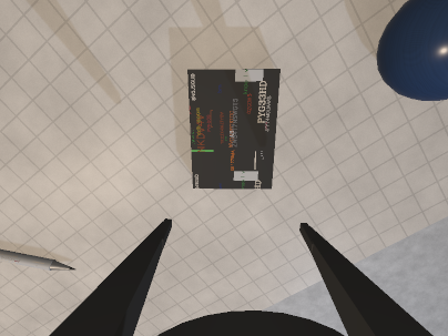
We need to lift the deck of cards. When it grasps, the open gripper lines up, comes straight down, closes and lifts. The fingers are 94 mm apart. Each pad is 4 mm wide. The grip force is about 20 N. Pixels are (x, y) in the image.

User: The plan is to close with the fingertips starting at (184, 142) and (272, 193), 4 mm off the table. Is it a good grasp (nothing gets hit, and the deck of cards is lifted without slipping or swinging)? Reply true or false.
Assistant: false
